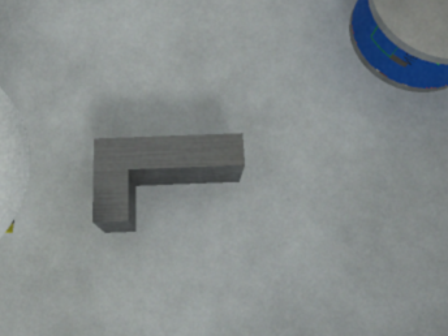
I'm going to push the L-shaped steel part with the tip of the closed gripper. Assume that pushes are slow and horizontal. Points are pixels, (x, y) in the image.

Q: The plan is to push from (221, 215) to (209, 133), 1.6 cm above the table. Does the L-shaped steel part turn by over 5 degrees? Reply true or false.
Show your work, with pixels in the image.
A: In the image, it goes mostly up.
The center of mass is at (156, 171).
The push's line passes right of the center of mass.
Pushing up, right of the center of mass, turns it counterclockwise.
Answer: true
